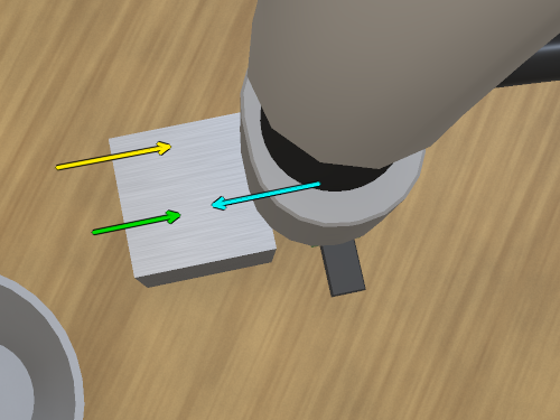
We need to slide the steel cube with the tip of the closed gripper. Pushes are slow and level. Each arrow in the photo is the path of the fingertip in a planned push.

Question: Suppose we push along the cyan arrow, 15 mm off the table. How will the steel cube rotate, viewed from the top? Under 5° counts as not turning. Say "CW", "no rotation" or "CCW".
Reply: no rotation

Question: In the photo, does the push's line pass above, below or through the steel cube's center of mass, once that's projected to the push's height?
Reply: Through it

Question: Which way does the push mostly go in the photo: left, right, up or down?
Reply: left
